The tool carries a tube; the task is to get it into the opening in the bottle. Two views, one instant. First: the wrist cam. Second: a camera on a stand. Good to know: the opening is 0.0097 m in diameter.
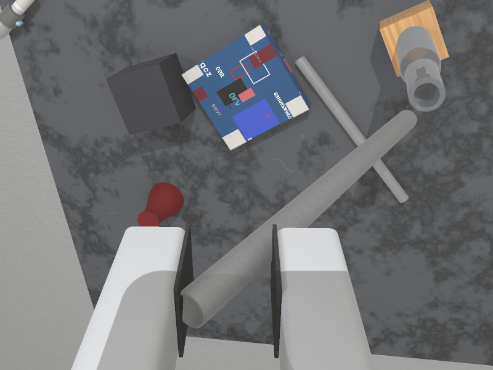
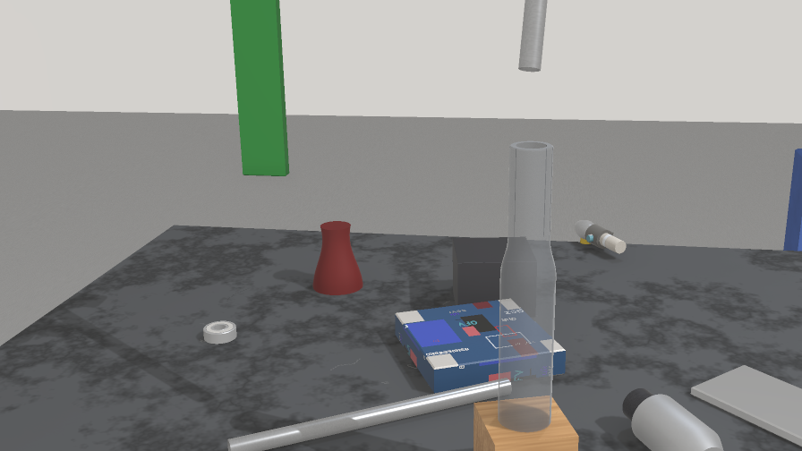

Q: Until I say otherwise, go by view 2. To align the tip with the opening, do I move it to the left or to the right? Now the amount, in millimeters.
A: right, 1 mm
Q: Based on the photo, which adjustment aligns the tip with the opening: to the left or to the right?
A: right
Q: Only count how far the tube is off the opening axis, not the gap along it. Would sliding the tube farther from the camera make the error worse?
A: Yes
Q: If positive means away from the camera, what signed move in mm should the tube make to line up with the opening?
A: -8 mm
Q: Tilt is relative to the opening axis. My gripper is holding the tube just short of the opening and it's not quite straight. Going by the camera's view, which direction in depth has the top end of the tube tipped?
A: Away from the camera
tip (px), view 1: (406, 119)
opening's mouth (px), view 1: (426, 95)
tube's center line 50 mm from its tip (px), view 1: (350, 169)
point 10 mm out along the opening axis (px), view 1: (428, 103)
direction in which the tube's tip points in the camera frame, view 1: [0.55, -0.37, 0.75]
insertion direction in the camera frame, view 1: [0.24, -0.45, 0.86]
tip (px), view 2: (529, 69)
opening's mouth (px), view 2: (531, 145)
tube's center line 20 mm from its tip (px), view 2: (535, 6)
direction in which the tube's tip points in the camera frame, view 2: [-0.10, 0.99, -0.02]
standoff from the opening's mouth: 23 mm
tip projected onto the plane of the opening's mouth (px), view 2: (527, 139)
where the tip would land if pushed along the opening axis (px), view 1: (404, 99)
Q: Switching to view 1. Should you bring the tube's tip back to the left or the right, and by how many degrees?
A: The left, 18.5°
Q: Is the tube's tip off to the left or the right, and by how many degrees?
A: The right, 18.5°
